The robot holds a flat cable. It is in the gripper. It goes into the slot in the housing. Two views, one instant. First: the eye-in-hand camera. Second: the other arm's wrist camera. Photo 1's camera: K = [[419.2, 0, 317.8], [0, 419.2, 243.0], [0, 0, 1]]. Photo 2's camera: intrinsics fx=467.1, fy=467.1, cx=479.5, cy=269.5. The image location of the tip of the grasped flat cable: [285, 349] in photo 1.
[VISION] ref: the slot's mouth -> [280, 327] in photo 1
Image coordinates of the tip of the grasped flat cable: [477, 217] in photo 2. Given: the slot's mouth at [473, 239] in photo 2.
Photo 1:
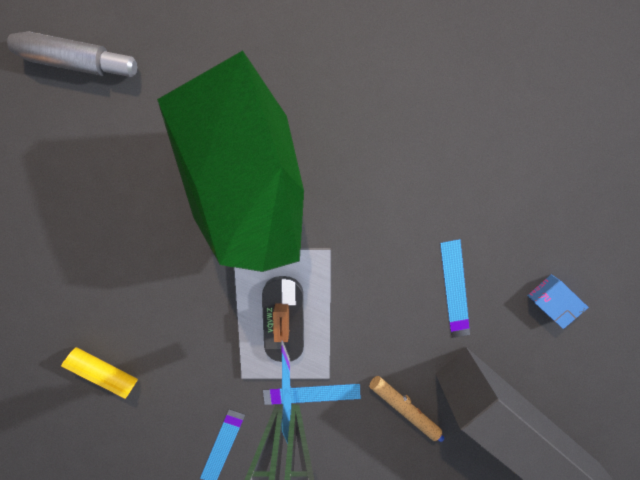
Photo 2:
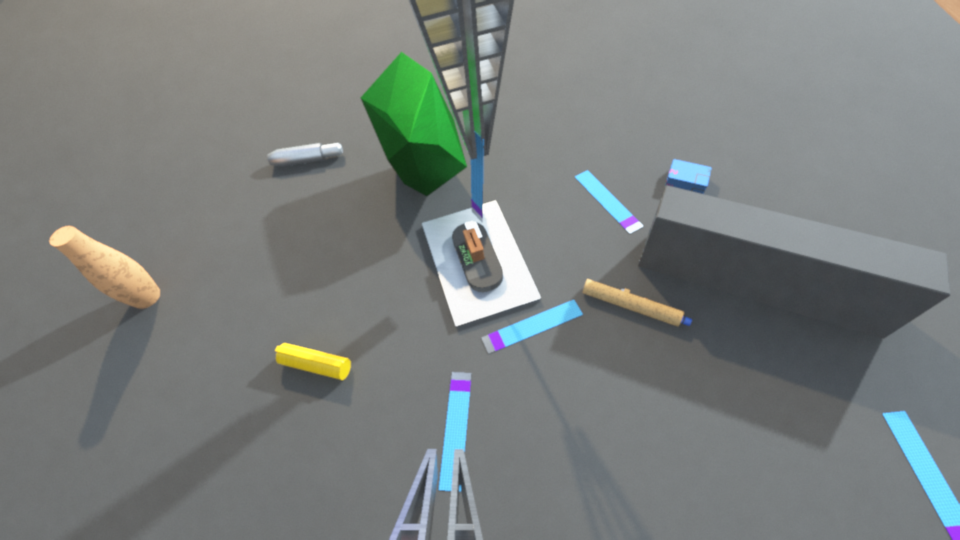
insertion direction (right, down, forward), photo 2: [0.08, 0.54, 0.84]
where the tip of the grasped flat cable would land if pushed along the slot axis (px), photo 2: [479, 238]
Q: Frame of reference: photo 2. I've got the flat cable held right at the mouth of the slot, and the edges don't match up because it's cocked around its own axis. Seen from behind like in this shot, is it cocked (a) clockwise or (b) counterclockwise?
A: b
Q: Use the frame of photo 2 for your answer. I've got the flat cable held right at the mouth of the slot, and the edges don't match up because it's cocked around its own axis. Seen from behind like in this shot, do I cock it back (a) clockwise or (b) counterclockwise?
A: a
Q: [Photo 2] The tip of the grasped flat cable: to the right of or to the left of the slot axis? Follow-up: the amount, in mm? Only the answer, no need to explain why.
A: 4.0 mm right
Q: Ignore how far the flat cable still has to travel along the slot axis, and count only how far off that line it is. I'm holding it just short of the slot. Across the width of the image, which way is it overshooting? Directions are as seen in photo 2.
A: To the right.
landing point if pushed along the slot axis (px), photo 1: [288, 328]
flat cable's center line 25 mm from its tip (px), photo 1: [286, 383]
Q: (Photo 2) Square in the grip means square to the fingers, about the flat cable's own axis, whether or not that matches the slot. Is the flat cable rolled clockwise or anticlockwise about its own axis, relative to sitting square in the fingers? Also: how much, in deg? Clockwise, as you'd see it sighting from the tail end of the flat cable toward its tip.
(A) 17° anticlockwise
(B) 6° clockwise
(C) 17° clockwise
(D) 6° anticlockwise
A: A
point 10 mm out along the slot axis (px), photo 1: [278, 337]
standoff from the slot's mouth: 19.4 mm
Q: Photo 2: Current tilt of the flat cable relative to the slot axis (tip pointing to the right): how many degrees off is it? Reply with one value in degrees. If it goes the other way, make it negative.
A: -5
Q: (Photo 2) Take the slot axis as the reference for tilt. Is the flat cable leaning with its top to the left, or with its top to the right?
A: Top to the right
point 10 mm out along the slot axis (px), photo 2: [471, 229]
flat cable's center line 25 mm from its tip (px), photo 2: [477, 184]
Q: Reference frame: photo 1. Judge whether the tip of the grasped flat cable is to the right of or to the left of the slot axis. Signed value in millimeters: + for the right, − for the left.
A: 4.0
